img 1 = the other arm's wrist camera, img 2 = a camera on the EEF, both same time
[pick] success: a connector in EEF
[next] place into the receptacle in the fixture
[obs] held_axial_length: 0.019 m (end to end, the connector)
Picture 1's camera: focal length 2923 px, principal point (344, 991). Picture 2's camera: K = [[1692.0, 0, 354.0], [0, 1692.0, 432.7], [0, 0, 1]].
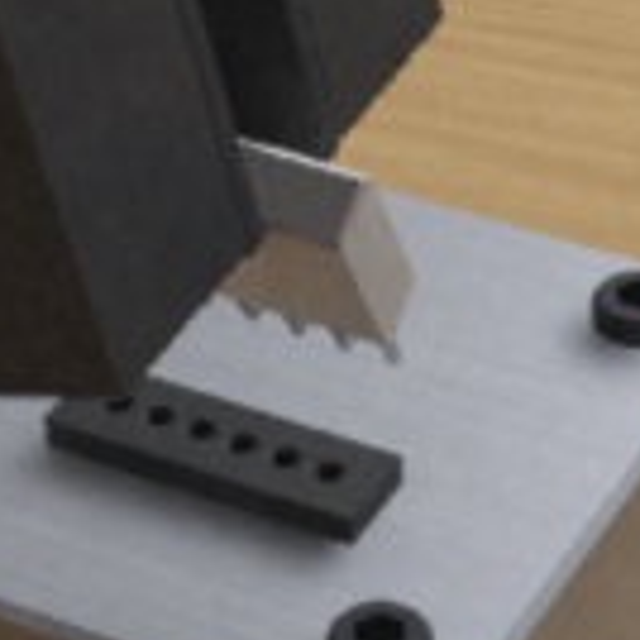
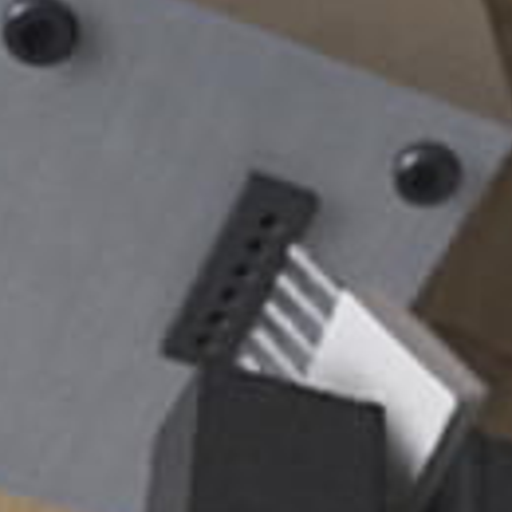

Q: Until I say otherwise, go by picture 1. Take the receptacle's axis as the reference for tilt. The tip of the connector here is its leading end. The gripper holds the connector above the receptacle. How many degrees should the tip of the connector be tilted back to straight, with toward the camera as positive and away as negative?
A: +32°

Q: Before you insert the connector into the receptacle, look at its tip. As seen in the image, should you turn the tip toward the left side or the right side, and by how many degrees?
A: The left side, 12 degrees

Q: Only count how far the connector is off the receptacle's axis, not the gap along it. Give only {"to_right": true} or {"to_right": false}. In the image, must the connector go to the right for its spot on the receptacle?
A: {"to_right": false}

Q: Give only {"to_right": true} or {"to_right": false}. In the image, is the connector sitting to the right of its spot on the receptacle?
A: {"to_right": true}

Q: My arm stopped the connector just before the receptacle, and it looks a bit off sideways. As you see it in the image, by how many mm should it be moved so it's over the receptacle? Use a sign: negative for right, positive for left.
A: +3.1 mm

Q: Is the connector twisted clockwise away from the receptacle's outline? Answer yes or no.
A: No

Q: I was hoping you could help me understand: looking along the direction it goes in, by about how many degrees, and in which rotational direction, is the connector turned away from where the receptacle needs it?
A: 3° counterclockwise

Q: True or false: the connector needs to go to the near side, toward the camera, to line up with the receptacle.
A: False
